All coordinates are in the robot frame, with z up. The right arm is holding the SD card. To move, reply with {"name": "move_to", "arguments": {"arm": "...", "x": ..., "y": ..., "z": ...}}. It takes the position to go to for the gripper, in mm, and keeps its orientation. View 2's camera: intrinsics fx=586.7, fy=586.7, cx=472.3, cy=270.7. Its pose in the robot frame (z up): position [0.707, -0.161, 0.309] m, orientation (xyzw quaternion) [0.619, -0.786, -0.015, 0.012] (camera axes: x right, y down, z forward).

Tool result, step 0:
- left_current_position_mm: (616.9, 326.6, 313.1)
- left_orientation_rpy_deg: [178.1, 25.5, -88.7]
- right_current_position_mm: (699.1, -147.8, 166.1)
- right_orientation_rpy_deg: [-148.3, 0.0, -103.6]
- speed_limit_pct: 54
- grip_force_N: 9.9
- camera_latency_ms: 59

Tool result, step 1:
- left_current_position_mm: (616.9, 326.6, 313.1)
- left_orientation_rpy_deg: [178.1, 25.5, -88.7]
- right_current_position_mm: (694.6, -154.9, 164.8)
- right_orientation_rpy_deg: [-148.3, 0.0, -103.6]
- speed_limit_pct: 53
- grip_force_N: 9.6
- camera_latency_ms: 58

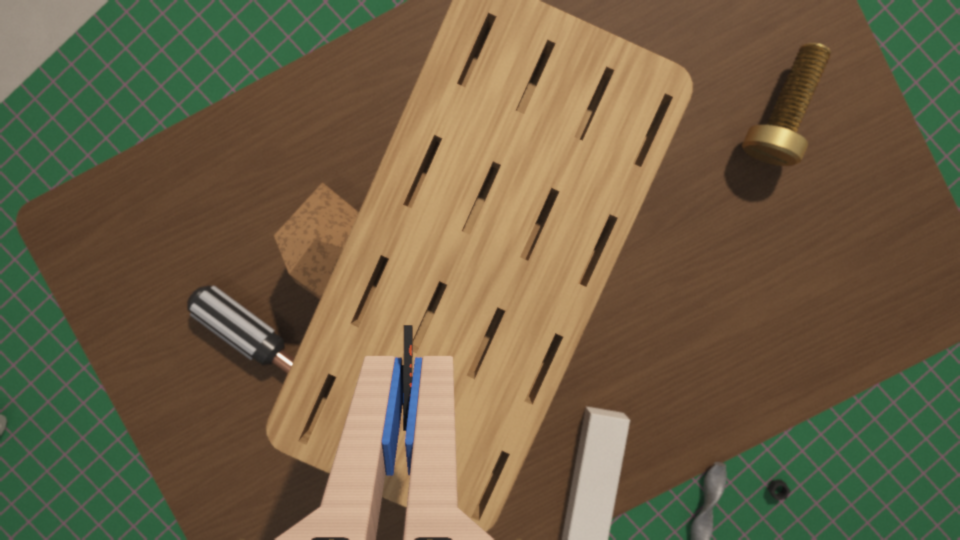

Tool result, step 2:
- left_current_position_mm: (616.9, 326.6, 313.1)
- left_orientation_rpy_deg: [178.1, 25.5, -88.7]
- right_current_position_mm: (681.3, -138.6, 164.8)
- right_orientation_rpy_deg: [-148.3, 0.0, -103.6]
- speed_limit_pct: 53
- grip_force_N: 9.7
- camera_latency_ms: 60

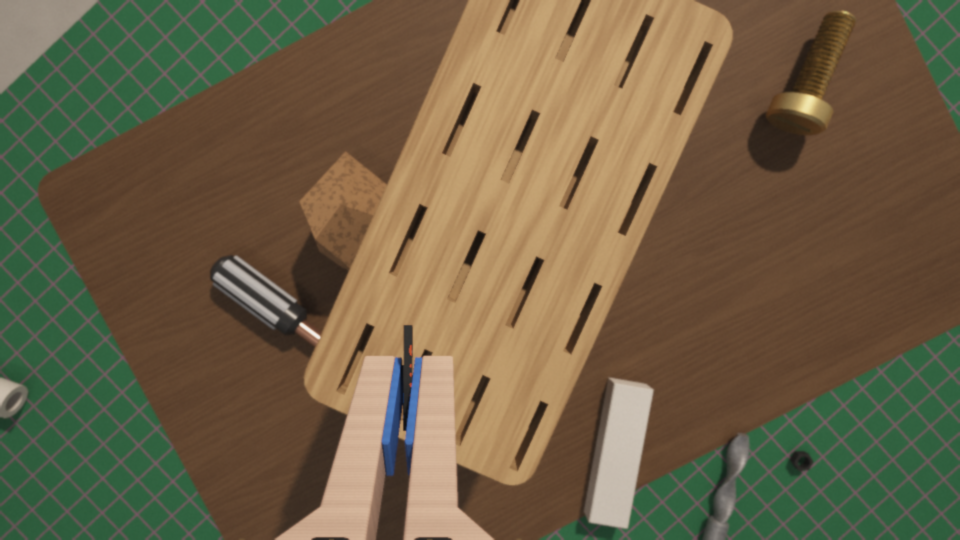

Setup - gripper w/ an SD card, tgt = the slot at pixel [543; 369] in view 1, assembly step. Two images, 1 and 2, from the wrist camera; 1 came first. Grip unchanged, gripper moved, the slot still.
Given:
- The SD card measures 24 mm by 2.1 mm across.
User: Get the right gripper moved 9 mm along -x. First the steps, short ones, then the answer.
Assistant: Now at (681.3, -138.6, 164.8)
Move by (-9.0, 0.0, 0.0)
x: 681.3 - 9.0 = 672.3
y: -138.6 + 0.0 = -138.6
z: 164.8 + 0.0 = 164.8
Answer: {"name": "move_to", "arguments": {"arm": "right", "x": 672.3, "y": -138.6, "z": 164.8}}
